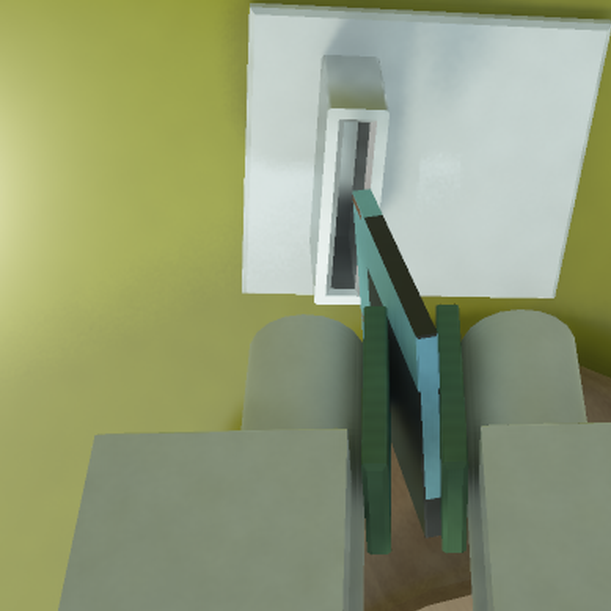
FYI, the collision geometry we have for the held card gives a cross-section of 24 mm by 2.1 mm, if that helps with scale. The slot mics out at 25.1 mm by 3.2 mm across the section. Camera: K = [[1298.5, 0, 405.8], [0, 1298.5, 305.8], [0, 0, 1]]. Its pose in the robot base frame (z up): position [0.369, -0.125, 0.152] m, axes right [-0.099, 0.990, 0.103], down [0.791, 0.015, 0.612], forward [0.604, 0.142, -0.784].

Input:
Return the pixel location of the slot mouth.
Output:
[350, 212]
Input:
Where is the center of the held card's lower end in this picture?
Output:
[367, 282]
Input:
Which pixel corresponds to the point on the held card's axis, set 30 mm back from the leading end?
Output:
[427, 429]
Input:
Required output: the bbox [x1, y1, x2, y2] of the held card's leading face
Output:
[351, 187, 382, 369]
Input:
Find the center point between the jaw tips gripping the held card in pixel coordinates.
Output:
[412, 349]
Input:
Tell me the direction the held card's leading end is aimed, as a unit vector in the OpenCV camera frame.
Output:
[-0.22, -0.49, 0.84]
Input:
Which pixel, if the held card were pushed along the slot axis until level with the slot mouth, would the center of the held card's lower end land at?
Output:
[358, 211]
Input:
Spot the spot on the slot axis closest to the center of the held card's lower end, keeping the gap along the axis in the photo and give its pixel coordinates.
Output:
[359, 283]
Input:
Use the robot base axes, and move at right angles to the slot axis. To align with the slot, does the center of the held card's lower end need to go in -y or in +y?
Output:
-y
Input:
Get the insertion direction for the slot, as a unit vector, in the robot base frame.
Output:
[0.00, 0.00, -1.00]
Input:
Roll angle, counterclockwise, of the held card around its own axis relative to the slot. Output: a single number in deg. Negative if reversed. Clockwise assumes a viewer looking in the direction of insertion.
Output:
7
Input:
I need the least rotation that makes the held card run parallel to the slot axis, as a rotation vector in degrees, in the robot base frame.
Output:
[6, 8, 0]
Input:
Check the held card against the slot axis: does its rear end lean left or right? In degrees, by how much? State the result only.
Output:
right, 7 degrees
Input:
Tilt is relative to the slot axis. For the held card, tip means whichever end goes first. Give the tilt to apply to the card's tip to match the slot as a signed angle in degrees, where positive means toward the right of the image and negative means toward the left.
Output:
+7°
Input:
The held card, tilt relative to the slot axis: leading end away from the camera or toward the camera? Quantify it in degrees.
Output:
away, 7 degrees
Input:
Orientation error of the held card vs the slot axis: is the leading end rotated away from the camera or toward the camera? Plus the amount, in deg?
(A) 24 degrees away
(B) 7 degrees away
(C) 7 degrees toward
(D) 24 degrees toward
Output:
B
